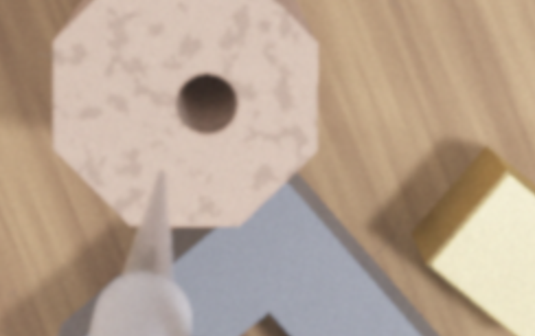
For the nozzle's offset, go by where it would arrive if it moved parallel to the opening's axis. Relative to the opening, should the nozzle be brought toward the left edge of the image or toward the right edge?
It should be brought toward the right edge.
